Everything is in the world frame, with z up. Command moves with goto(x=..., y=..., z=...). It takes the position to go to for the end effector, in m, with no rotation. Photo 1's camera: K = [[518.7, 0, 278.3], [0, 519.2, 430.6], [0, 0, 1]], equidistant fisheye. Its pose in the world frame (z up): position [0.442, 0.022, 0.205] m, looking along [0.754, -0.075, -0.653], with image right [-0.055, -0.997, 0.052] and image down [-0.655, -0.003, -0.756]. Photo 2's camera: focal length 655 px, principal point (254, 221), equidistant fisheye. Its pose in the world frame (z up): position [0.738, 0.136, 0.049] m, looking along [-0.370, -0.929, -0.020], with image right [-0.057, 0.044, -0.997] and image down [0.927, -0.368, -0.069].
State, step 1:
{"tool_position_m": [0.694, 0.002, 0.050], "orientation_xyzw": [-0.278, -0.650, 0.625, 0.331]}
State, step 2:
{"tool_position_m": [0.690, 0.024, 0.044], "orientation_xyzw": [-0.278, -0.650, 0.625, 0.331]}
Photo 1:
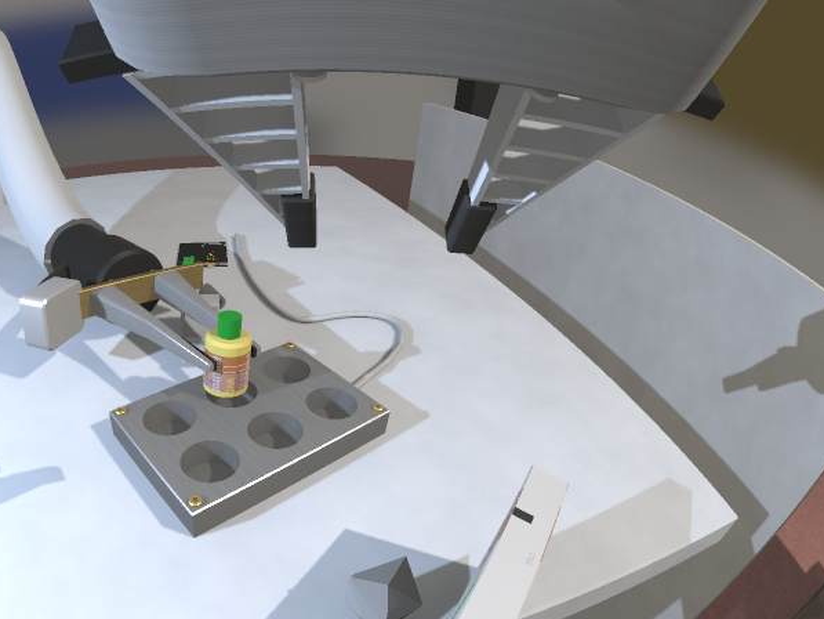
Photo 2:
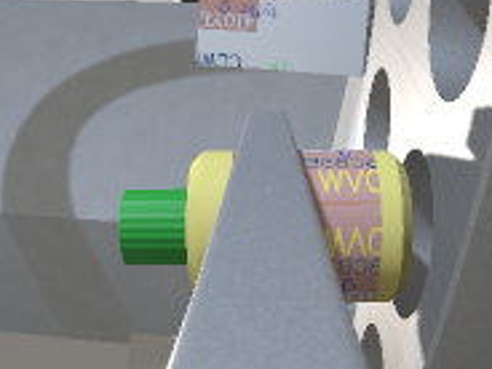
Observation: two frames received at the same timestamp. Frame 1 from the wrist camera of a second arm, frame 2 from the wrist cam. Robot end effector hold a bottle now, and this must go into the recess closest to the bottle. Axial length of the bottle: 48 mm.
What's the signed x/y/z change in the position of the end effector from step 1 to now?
[-0.004, 0.022, -0.006]
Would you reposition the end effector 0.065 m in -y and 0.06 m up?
goto(x=0.690, y=-0.041, z=0.104)
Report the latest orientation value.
[-0.278, -0.650, 0.625, 0.331]
